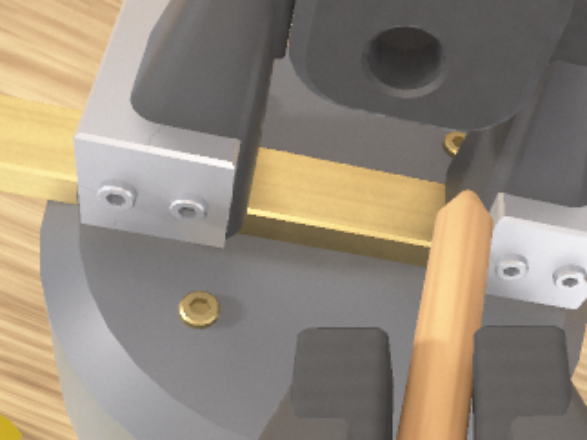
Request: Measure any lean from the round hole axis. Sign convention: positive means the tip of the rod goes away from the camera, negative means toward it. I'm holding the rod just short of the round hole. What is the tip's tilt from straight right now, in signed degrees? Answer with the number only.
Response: -2

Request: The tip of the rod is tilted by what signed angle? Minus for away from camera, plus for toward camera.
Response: +2°

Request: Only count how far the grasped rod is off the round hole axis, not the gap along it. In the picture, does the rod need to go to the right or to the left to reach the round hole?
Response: It needs to go to the left.

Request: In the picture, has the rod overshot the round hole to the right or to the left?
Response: It has overshot to the right.

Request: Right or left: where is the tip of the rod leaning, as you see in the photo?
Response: right

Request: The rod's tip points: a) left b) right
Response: b

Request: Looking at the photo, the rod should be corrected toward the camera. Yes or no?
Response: Yes

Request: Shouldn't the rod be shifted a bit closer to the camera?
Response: Yes

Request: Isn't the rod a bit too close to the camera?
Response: No
